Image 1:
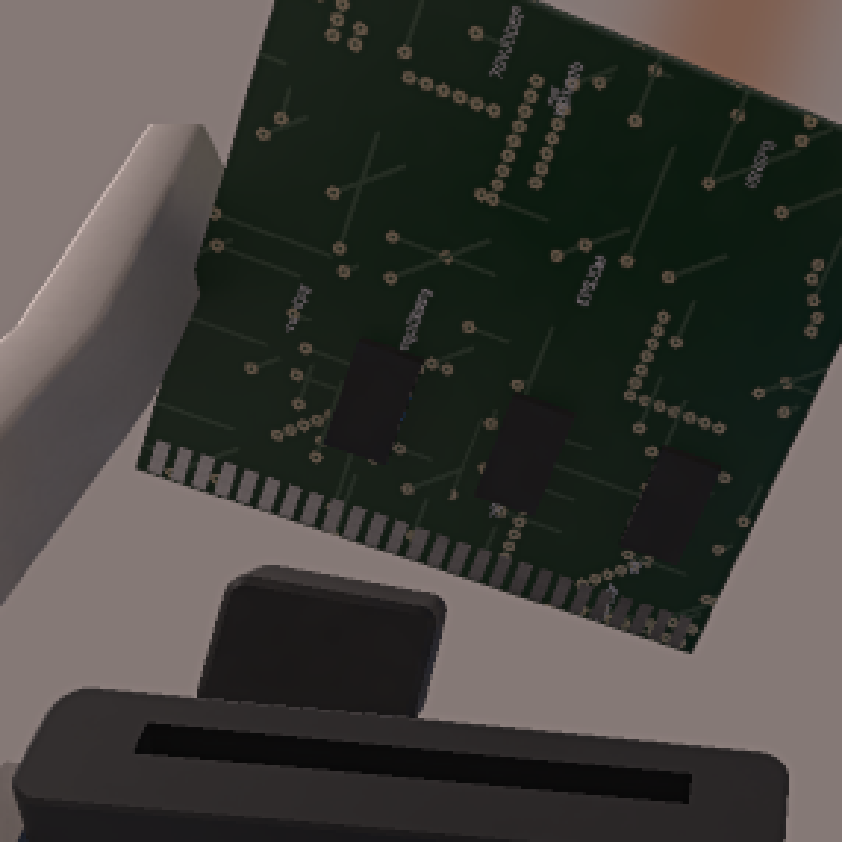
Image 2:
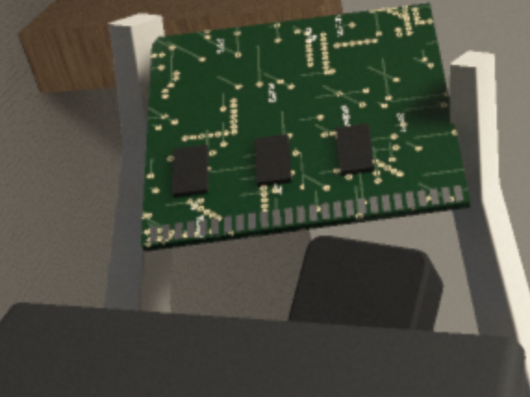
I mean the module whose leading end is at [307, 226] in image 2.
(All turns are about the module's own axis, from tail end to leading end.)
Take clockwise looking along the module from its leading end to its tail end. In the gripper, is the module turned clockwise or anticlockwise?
Clockwise
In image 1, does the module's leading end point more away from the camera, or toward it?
Away
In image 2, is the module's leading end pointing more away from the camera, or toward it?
Toward
